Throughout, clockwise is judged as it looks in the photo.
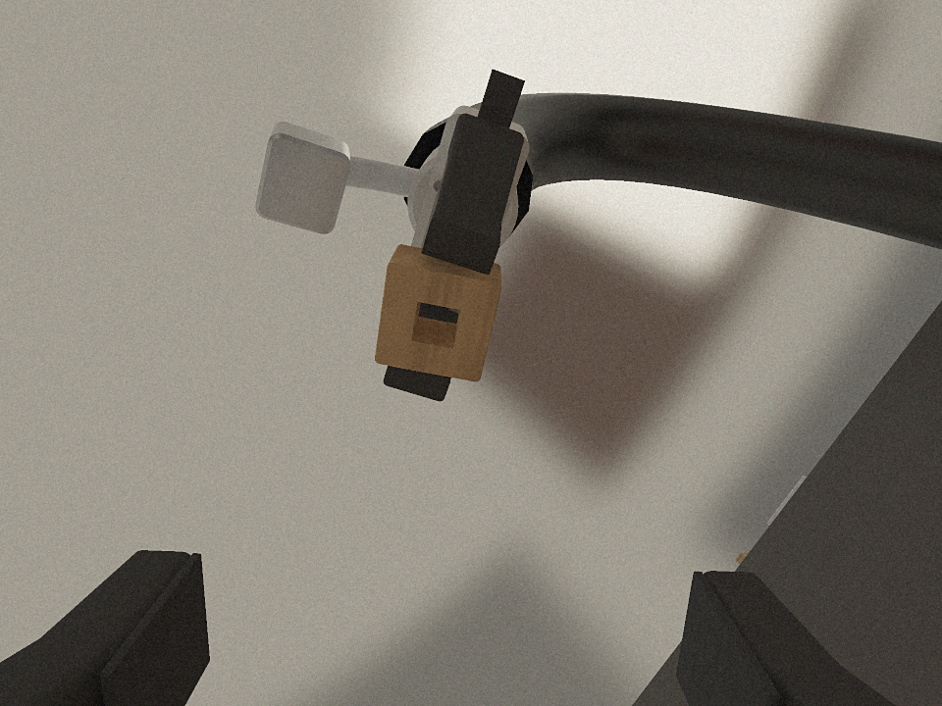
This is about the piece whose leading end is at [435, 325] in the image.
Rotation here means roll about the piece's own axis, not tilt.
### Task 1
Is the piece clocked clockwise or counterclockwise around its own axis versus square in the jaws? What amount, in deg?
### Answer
counterclockwise, 7.0°
